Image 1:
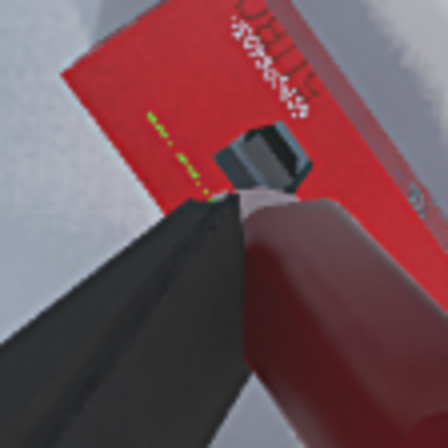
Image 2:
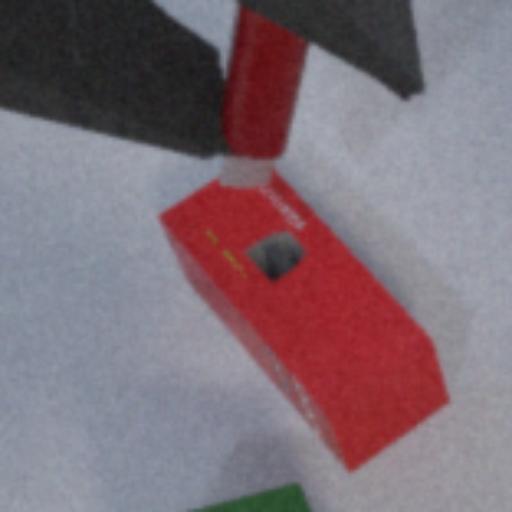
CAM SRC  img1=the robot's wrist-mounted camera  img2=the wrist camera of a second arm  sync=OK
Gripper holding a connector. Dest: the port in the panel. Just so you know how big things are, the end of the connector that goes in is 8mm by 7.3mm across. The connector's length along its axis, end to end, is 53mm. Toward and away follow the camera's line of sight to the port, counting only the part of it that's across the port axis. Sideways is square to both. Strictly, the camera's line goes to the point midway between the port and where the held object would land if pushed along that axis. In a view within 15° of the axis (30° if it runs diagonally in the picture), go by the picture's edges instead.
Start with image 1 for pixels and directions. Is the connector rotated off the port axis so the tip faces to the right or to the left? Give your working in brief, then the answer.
Tip at (252, 229)
30 mm back along its center line: (350, 349)
If it were straight, that would be at (220, 326)
The difference has a component of 129.1 px to the right
At about 13.57 px/mm, that's 129.1 / 13.57 = 9.5 mm
Its rear end leans asin(9.5 / 30) = 18° that way, so its tip points to the left
Answer: Left
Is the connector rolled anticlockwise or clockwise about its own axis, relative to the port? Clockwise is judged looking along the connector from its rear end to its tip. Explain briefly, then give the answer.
Across its tip, its midline runs from (211, 235) to (292, 224)
Matched to the port, that would run from (218, 257) to (286, 203)
So it's rolled about 36° clockwise
Answer: Clockwise
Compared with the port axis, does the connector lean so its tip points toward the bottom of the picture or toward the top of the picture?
Up
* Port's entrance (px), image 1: (266, 165)
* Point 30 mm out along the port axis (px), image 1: (241, 236)
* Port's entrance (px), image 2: (277, 254)
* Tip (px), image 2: (245, 166)
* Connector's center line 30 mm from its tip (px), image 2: (267, 53)
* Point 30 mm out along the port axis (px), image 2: (234, 141)
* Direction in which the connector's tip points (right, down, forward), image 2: [-0.26, 0.50, 0.82]
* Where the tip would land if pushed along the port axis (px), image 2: (280, 257)
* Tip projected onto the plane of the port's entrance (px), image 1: (271, 172)
